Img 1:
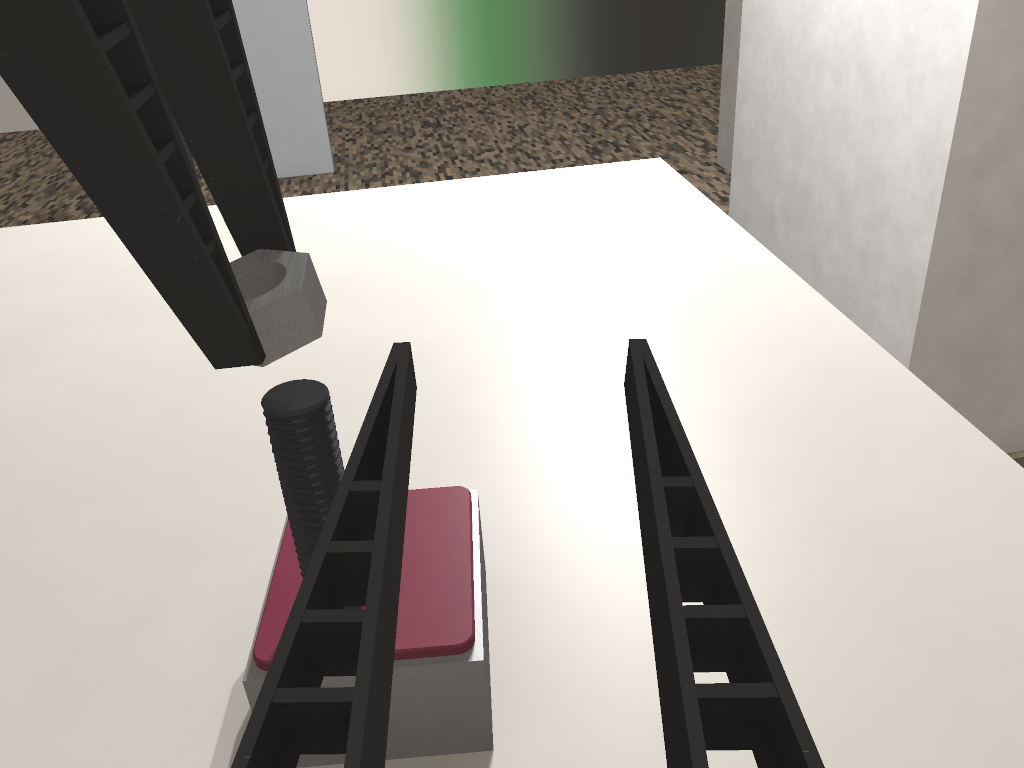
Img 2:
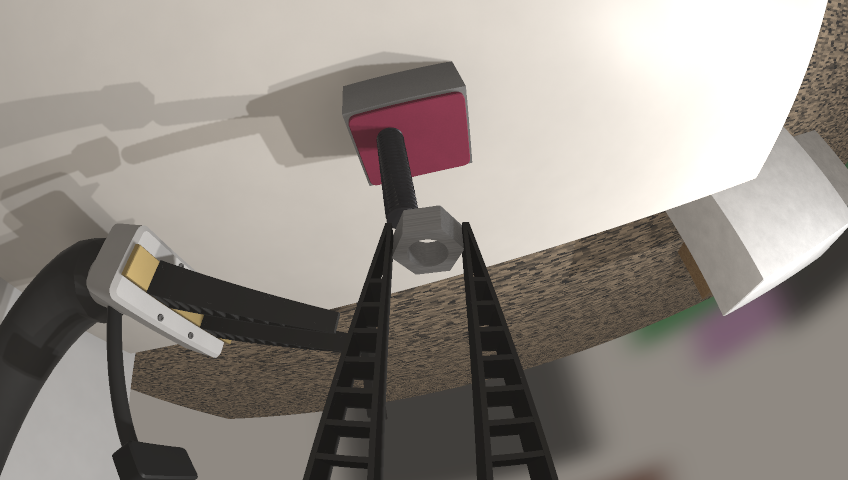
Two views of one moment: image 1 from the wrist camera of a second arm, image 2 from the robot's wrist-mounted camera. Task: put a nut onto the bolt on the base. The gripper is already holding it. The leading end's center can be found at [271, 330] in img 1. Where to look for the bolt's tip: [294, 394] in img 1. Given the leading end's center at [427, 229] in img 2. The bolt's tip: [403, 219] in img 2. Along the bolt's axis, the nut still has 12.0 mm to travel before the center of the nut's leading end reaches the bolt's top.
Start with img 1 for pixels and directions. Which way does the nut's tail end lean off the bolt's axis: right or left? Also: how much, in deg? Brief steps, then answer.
Leading end at [271, 330]
10 mm back along its center line: [255, 294]
If it were straight, that would be at [262, 290]
The difference has a component of 7.4 px left
At about 4.58 px/mm, that's 7.4 / 4.58 = 1.6 mm
Its tail end leans asin(1.6 / 10) = 9° that way, so its leading end points right
Final answer: left, 9 degrees

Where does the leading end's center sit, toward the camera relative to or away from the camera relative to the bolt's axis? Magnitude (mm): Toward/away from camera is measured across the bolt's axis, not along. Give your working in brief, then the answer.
Img 1: leading end at [271, 330], bolt at [294, 394]
Img 2: leading end at [427, 229], bolt at [403, 219]
Let g be the gap along the axis, d the offset away from img 1's camera, and s the offset to the right in img 1
s ≈ -2.0 mm
In img 1 it looks 15.8 mm out along the axis: 0.88 g + 0.48 d = 15.8
In img 2 it looks 9.5 mm across the axis (right is positive): 0.94 d + 0.35 s = 9.5
Solving: g = 12.0 mm, d = 10.9 mm
Final answer: away, 10.9 mm

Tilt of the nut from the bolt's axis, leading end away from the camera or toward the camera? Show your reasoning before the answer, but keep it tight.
If it were straight, the nut would be seen about 66° from end-on
It's seen about 60° from end-on
Its tail end leans 66 - 60 = 6° toward the camera, so its leading end points away from the camera
Final answer: away
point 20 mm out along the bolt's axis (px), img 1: [277, 316]
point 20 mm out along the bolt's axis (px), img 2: [409, 255]
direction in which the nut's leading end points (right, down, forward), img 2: [0.00, -0.74, 0.68]
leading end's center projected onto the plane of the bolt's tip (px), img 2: [422, 208]
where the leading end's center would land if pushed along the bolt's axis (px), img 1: [281, 375]

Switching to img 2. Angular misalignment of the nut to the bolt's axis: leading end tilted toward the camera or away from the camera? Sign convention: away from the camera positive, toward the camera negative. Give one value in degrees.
7

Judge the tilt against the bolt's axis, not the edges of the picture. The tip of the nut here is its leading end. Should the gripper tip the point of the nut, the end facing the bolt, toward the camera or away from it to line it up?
Toward the camera

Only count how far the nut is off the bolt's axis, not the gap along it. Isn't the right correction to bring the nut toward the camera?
No

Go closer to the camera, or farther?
Farther.
